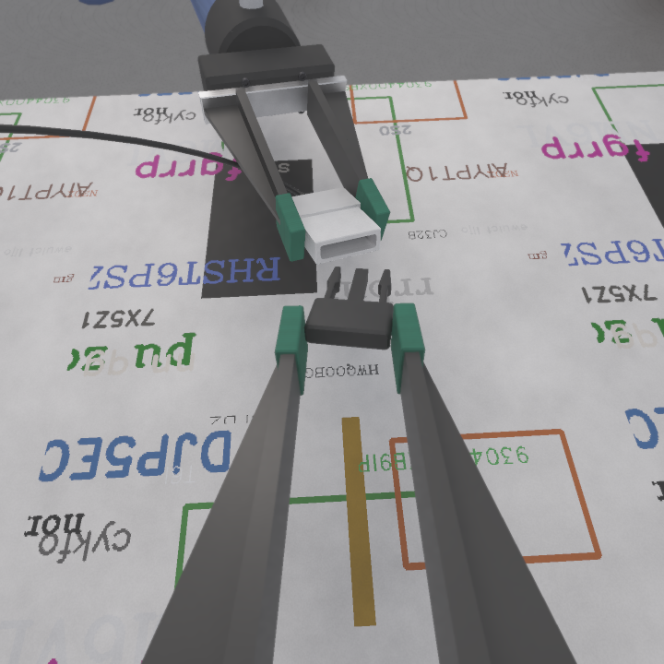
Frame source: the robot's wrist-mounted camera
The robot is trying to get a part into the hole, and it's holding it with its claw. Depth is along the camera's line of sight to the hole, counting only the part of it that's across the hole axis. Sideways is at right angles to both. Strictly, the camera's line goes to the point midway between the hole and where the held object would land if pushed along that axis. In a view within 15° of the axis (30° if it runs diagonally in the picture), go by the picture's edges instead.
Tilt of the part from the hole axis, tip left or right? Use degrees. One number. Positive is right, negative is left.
25

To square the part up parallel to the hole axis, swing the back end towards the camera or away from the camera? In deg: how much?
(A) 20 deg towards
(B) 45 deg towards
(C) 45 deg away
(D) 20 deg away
D

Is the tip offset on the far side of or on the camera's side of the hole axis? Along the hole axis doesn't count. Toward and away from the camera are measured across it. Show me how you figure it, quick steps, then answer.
Tip at (362, 273), hole at (349, 246)
Gap along the axis ≈ 18.3 mm
Pushed straight in, it lands at (346, 254)
Its miss has a component of 4.2 px away from the camera
Scale that way ≈ 1.72 px/mm
Offset = 4.2 / 1.72 = 2.4 mm
Answer: Far side
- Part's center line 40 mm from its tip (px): (348, 330)
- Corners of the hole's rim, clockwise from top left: (320, 246), (376, 233), (376, 247), (320, 259)
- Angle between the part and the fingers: 10 deg
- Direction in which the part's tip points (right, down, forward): [0.18, -0.63, 0.76]
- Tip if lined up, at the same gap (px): (365, 265)
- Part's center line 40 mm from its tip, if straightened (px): (406, 327)
